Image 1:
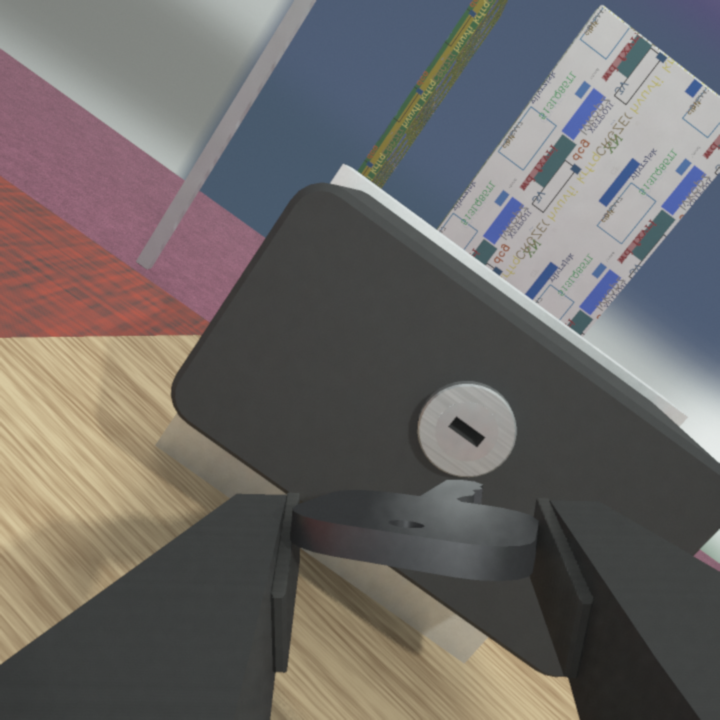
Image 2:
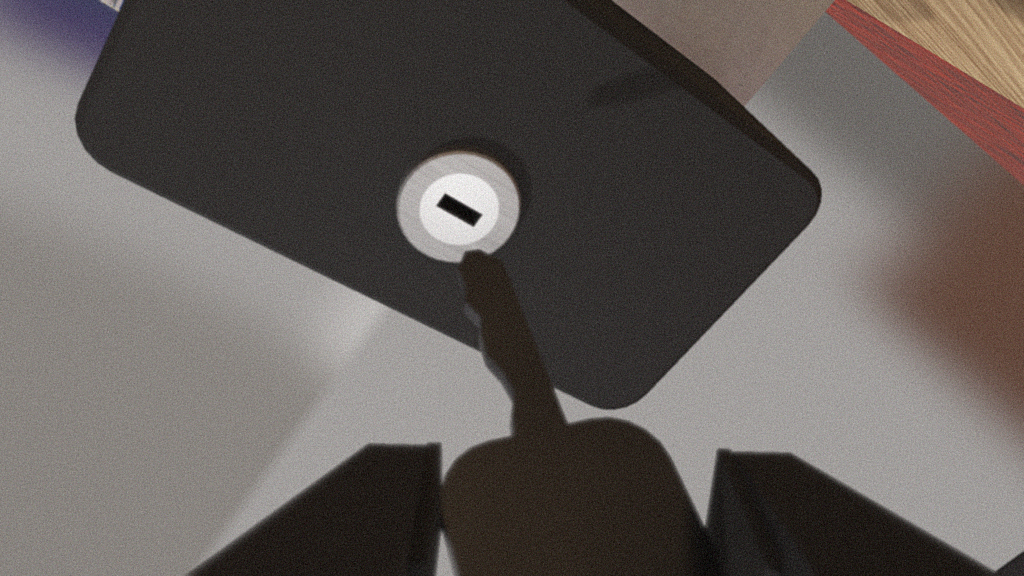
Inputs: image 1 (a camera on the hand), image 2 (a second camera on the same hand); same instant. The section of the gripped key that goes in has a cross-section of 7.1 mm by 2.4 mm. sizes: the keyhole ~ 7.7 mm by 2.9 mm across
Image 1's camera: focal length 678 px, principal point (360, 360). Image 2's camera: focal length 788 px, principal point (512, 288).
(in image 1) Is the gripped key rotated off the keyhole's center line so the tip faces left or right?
right

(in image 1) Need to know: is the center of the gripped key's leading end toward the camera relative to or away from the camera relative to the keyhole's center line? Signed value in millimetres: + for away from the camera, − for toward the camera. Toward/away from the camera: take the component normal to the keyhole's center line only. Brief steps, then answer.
Image 1: tip at (468, 487), keyhole at (466, 431)
Image 2: tip at (471, 255), keyhole at (459, 210)
Let g be the gap along the axis, d the offset away from image 1's camera, and s the offset to the right in image 1
s ≈ -1.0 mm
In image 1 it looks 10.0 mm out along the axis: 0.32 g + 0.95 d + 0.01 s = 10.0
In image 2 it looks 6.6 mm out along the axis: 0.46 g - 0.89 d + 0.05 s = 6.6
Solving: g = 21.1 mm, d = 3.4 mm
=> 3.4

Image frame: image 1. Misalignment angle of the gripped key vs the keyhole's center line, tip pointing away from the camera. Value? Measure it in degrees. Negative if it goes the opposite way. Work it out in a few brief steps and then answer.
Tip at (468, 487)
50 mm back along its center line: (408, 536)
If it were straight, that would be at (487, 668)
The difference has a component of 123.0 px toward the camera
At about 8.18 px/mm, that's 123.0 / 8.18 = 15.0 mm
Its rear end leans asin(15.0 / 50) = 17° that way, so its tip points away from the camera
=> 17

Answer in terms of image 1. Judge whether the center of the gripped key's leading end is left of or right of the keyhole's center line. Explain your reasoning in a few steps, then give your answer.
Tip at (468, 487), keyhole at (466, 431)
Gap along the axis ≈ 21.1 mm
Pushed straight in, it lands at (463, 447)
Its miss has a component of 4.7 px left
Scale that way ≈ 4.78 px/mm
Offset = 4.7 / 4.78 = 1.0 mm
=> left

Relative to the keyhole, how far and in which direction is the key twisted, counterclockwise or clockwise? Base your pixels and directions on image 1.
It's twisted 33° counterclockwise.

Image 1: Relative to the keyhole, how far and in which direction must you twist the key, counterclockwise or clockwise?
Twist it 33° clockwise.
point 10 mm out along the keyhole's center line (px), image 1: (468, 448)
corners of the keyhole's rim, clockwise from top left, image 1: (456, 416), (485, 437), (477, 447), (447, 426)
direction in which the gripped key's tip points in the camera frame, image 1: [0.29, 0.07, 0.96]
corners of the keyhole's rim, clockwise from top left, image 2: (444, 192), (483, 214), (473, 227), (435, 205)
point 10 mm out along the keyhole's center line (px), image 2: (463, 239)
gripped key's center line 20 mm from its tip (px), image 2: (513, 368)
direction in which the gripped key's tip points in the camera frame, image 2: [-0.29, -0.73, 0.62]
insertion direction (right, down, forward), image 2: [-0.12, -0.54, 0.83]
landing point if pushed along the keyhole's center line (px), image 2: (461, 190)

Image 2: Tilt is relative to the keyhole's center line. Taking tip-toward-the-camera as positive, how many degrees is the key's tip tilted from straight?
17 degrees

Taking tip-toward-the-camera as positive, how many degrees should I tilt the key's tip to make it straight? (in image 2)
-17 degrees

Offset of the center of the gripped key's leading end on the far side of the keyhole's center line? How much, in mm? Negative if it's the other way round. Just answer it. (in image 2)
-3.5

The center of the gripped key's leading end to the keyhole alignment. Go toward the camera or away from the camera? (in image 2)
away
